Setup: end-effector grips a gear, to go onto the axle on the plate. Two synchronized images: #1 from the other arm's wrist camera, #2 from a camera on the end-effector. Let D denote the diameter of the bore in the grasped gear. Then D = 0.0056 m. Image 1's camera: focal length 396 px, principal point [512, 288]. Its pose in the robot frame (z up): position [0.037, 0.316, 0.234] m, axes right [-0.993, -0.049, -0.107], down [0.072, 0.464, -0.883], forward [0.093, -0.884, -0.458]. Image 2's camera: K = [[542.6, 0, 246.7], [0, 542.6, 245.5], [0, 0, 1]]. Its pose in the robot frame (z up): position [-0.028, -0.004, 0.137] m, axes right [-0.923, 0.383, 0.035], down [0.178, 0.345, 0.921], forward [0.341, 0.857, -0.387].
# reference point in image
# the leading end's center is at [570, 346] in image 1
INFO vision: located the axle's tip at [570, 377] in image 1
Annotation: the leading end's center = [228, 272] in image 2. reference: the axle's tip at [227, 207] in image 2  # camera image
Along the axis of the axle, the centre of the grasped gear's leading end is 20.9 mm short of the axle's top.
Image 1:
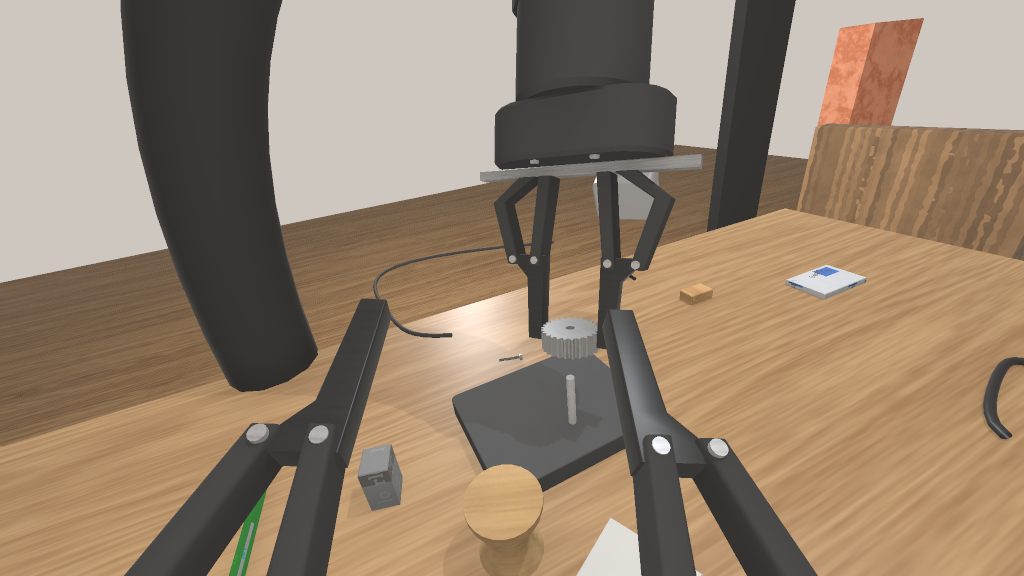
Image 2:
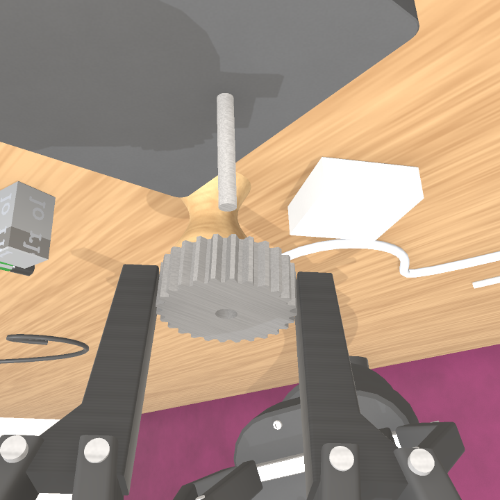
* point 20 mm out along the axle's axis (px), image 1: [569, 351]
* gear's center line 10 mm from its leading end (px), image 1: [570, 331]
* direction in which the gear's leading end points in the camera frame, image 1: [0.07, 0.96, 0.28]
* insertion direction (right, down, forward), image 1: [0.11, 0.88, 0.46]
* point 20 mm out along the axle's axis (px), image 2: [229, 274]
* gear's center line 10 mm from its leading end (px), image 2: [226, 306]
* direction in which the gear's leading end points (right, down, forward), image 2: [0.02, -0.83, 0.55]
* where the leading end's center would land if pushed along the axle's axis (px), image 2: [226, 200]
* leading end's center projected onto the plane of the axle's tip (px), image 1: [572, 373]
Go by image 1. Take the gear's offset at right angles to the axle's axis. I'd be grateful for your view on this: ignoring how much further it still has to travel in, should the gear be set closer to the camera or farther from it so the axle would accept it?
closer
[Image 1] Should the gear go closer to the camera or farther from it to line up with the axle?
Closer
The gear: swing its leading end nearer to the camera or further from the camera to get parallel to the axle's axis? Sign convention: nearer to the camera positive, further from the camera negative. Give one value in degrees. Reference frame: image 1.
-11
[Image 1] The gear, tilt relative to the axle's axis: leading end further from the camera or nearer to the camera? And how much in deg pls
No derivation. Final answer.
nearer, 11°
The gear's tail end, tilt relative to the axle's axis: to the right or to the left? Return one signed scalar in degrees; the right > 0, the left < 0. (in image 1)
1
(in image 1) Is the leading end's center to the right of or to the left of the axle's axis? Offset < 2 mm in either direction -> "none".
none
